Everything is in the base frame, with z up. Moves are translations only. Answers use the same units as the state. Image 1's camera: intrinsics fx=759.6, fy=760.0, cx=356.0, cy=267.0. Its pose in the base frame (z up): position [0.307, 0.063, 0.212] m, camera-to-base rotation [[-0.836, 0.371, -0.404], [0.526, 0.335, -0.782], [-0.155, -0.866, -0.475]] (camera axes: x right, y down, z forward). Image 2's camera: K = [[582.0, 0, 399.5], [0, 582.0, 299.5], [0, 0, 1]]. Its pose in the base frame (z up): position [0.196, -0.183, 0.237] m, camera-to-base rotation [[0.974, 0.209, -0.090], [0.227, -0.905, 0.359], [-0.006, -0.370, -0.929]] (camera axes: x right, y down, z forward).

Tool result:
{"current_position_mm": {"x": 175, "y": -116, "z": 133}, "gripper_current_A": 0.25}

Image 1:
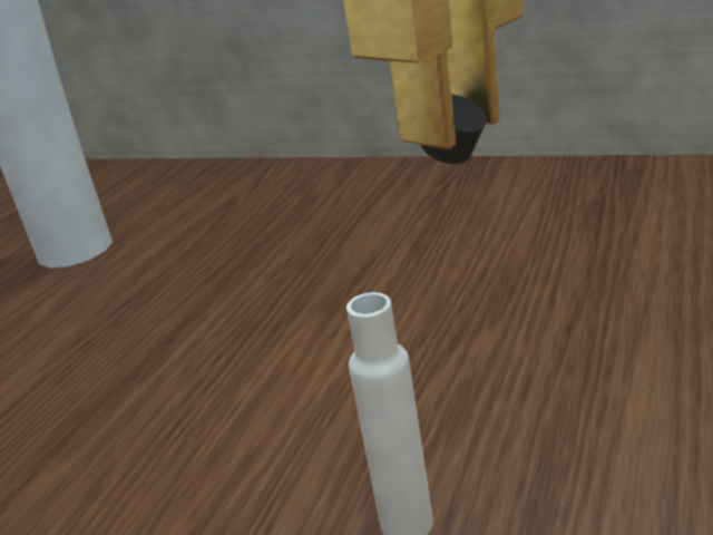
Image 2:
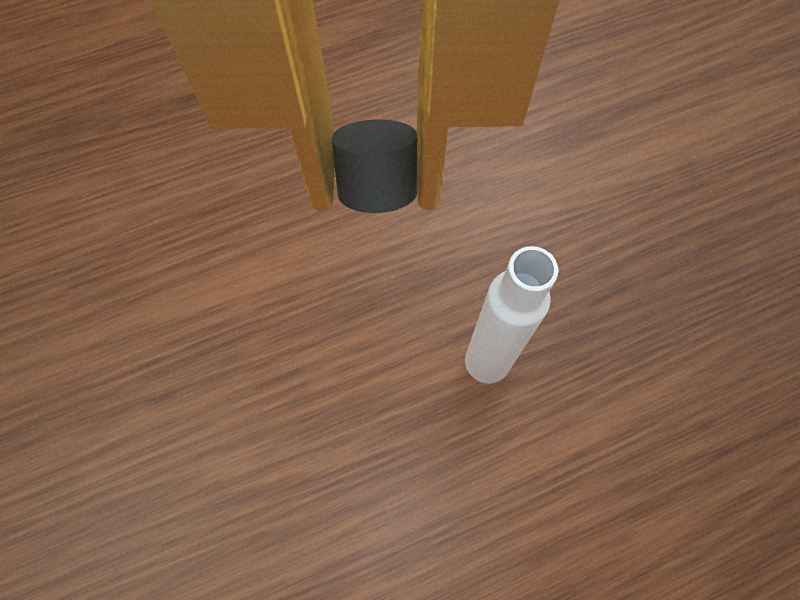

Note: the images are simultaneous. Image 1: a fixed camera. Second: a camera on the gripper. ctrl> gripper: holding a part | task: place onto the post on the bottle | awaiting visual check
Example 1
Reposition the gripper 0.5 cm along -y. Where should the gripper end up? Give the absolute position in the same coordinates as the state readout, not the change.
{"x": 175, "y": -121, "z": 133}
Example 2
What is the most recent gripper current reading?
0.25 A
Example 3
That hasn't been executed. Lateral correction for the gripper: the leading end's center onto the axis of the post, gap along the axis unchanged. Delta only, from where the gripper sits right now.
{"x": 40, "y": 8, "z": 0}
